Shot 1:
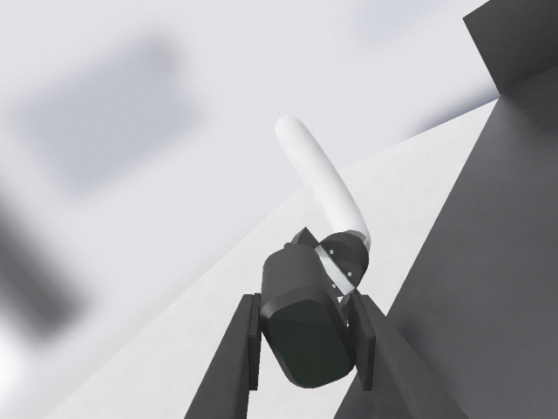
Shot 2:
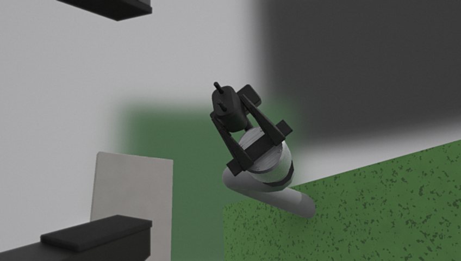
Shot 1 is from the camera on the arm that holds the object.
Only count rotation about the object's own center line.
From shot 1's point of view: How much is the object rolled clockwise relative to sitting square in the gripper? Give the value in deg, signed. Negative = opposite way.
-25
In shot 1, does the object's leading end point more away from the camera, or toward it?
away
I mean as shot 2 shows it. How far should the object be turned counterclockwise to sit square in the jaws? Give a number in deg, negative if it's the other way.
25
